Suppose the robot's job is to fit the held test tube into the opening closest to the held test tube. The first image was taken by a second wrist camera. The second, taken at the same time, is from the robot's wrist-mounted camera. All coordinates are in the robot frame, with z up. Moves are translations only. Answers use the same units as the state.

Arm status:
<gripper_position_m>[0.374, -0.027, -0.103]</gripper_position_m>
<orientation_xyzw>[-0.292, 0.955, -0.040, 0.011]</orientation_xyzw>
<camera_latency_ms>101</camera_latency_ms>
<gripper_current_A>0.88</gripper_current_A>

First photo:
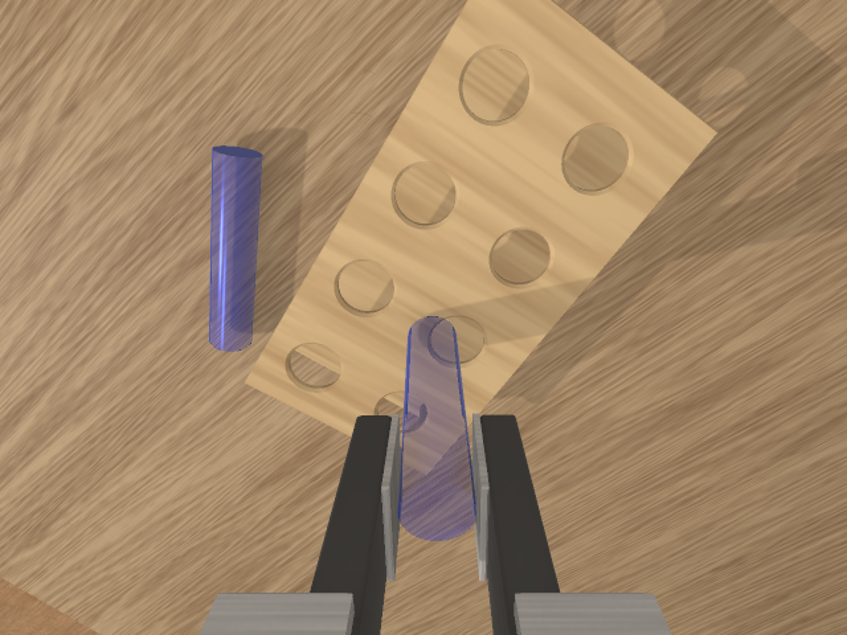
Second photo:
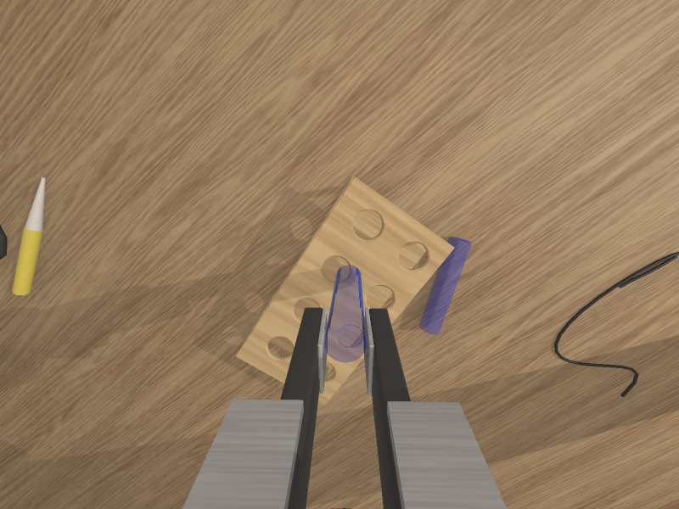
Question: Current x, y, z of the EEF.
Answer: [0.374, -0.027, -0.103]
